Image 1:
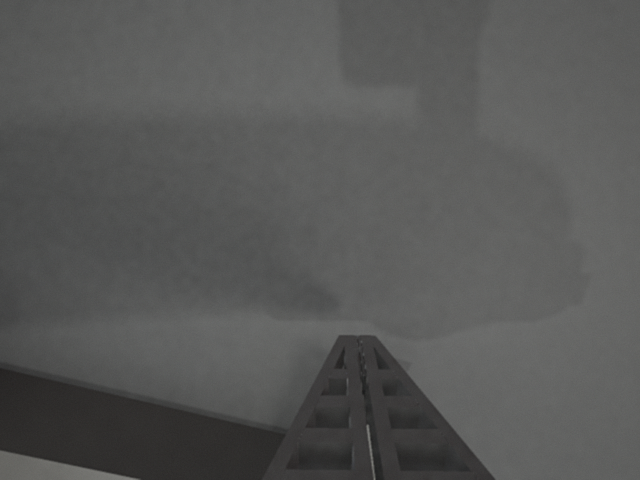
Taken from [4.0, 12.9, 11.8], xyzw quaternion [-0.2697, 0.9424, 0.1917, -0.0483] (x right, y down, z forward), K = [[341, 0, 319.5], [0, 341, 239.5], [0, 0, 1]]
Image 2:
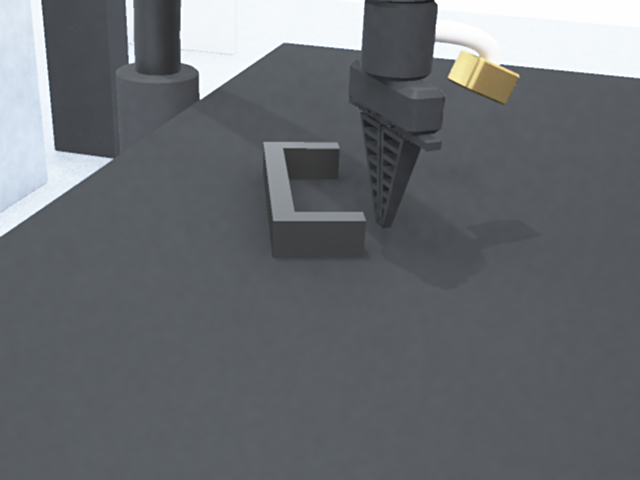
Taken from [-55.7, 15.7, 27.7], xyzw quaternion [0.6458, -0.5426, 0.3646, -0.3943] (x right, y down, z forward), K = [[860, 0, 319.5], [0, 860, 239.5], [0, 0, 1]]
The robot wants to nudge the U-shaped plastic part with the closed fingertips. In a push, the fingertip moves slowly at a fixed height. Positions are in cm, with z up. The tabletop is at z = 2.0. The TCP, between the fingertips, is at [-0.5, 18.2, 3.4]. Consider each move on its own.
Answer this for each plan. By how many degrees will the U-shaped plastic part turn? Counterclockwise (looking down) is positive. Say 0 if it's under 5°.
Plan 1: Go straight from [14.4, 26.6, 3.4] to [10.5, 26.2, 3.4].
0
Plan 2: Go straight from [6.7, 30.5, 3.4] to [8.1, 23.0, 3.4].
-31
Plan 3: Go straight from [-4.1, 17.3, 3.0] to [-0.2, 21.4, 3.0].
0
